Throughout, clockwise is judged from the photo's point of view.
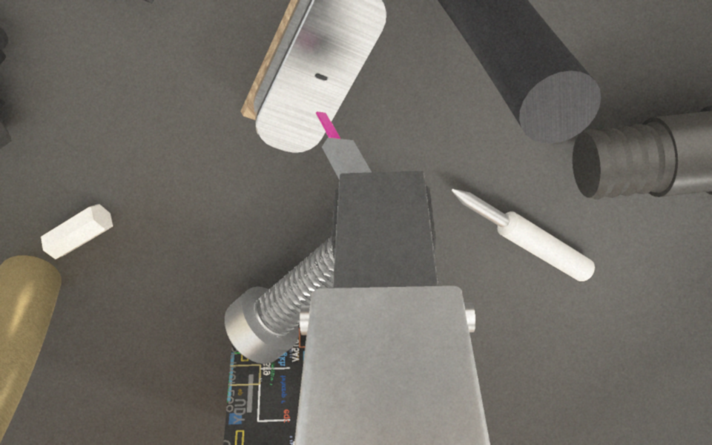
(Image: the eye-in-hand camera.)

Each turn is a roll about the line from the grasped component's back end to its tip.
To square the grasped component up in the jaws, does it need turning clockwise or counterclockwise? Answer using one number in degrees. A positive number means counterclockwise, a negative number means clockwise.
+29
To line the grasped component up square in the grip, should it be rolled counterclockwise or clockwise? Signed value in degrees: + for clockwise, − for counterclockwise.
-29
